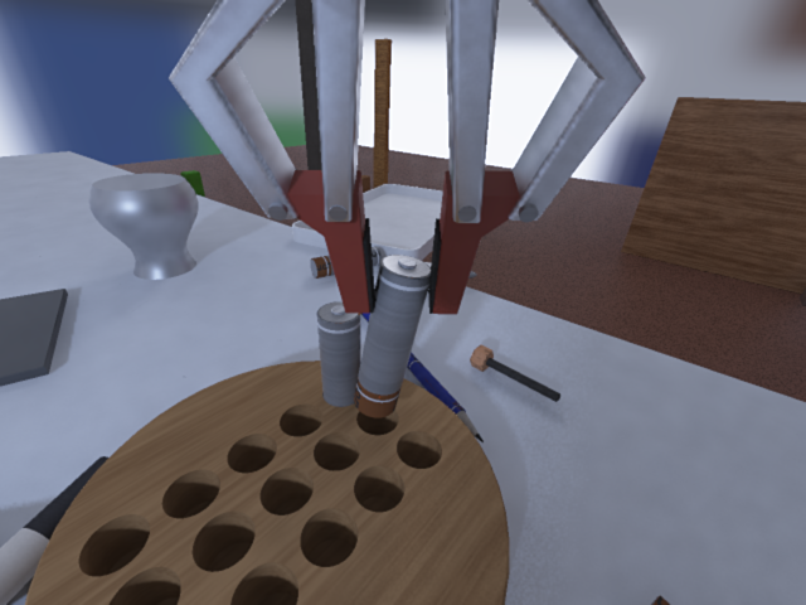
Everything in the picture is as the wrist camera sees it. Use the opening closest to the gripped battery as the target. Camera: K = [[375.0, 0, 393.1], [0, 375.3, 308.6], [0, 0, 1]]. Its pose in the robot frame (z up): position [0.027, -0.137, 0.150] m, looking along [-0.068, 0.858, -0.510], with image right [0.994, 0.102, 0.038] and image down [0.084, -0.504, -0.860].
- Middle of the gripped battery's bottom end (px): (374, 401)
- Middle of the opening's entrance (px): (377, 418)
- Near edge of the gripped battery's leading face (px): (374, 418)
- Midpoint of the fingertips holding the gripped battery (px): (401, 301)
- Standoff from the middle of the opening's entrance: 10.9 mm
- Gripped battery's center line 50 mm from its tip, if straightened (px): (376, 300)
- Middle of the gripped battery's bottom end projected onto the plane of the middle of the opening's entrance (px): (374, 419)
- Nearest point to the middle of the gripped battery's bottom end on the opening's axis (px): (378, 400)
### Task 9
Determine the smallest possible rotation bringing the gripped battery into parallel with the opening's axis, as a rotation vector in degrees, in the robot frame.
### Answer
[0, -9, 0]
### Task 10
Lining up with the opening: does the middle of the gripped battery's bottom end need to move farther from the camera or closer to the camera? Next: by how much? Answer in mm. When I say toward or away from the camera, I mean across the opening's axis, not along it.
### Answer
Farther, 0.9 mm
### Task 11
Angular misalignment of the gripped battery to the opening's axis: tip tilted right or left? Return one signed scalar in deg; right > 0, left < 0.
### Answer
-9
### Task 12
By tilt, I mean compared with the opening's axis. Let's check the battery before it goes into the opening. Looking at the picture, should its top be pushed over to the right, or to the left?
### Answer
Left
